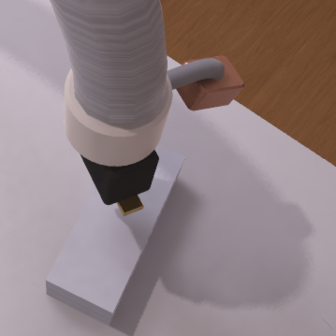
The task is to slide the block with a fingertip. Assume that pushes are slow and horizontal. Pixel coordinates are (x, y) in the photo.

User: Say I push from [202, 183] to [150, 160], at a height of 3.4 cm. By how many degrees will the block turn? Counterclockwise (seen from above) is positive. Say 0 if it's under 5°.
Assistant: 18
